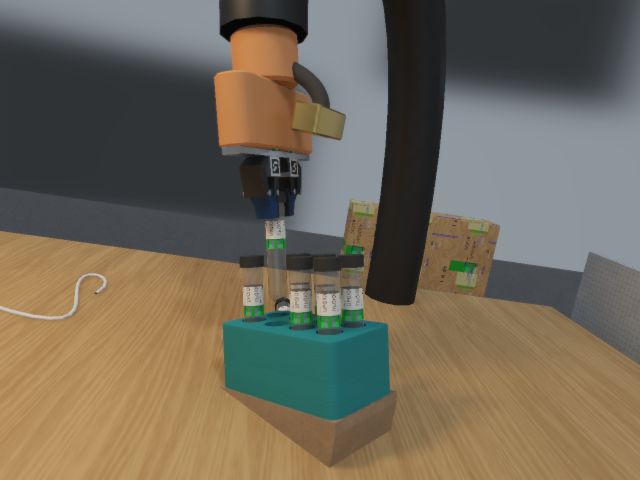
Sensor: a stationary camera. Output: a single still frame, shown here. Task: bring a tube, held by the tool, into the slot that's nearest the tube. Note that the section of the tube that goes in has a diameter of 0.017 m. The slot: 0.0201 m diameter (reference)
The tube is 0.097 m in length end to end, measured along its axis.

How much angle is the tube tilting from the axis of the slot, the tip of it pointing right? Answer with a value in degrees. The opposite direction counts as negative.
0

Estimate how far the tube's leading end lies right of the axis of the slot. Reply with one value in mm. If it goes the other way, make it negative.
+0.6

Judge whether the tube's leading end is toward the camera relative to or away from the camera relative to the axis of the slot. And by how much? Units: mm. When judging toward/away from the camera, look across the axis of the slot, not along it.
Hard to tell from this view: probably between 12.0 mm toward and 8.0 mm away. A closer look or another angle would help.

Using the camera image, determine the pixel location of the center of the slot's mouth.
(278, 314)

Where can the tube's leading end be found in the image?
(278, 302)

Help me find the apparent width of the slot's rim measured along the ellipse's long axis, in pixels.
23 px

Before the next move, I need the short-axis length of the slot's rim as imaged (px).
4 px

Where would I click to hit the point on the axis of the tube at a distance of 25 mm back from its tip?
(277, 274)

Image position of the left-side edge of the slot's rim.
(266, 315)

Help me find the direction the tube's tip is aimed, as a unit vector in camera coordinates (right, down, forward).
[0.04, 1.00, 0.03]

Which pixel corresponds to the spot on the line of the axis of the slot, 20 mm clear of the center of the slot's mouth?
(277, 292)

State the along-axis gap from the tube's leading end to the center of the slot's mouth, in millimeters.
10.5 mm

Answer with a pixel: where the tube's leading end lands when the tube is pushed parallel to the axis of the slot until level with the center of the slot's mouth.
(278, 314)

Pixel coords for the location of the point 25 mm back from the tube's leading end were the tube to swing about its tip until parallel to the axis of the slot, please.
(277, 274)
